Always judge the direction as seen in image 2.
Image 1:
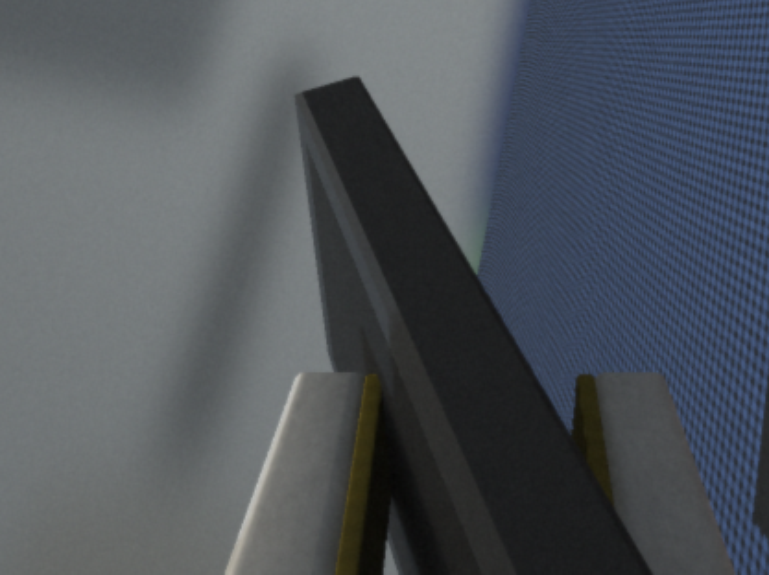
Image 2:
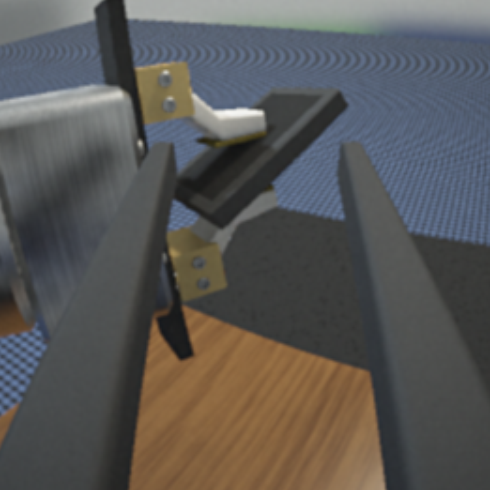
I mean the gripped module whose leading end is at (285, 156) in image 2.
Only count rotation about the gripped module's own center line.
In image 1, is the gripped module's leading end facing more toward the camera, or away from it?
toward

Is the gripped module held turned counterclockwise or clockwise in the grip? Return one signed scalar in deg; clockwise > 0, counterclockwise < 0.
-28
